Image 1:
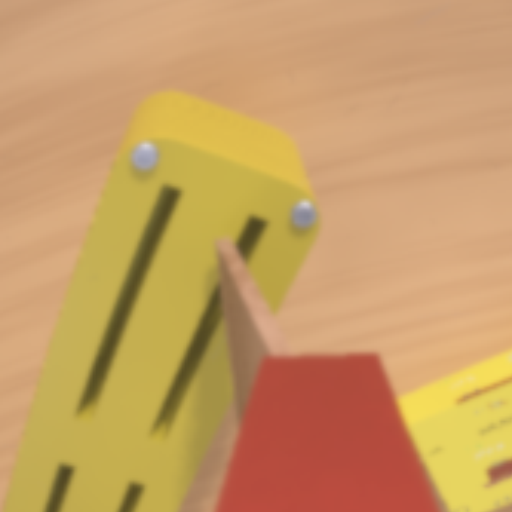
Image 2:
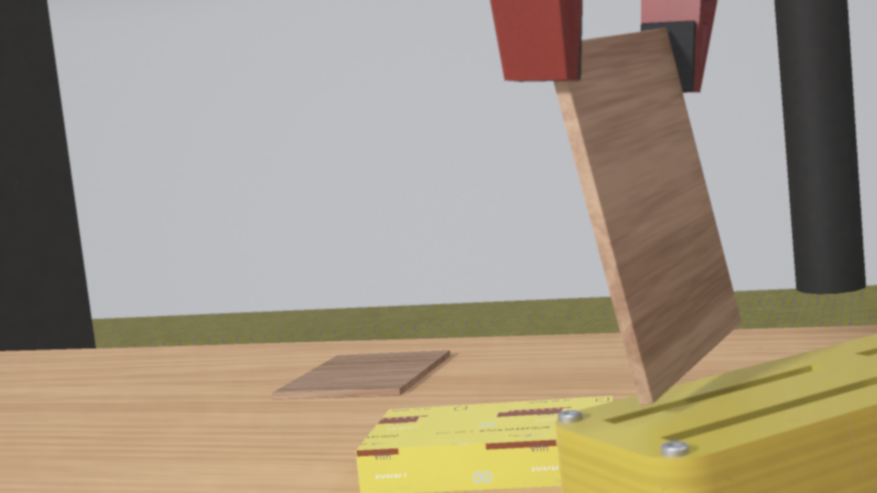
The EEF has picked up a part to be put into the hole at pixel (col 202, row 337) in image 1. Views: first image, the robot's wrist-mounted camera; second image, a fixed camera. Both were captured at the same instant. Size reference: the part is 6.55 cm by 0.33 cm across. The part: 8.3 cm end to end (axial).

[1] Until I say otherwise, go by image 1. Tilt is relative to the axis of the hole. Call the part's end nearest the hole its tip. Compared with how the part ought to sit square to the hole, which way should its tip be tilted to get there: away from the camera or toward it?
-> Toward it

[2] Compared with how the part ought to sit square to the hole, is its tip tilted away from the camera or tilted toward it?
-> Away from the camera

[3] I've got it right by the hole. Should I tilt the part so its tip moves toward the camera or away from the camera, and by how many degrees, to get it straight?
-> Tip toward the camera, 5°

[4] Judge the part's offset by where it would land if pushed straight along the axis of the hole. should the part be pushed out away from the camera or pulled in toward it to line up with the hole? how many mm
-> pulled in toward the camera, 5.2 mm

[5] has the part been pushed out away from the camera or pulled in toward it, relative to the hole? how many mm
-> pushed out away from the camera, 5.2 mm

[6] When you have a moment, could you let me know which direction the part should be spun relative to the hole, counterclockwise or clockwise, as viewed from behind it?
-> Clockwise

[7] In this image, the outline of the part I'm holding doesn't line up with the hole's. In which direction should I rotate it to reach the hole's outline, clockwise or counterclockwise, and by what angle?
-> Clockwise, 29°.

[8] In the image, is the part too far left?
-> No

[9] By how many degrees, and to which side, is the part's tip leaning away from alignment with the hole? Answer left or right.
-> 8 degrees, left
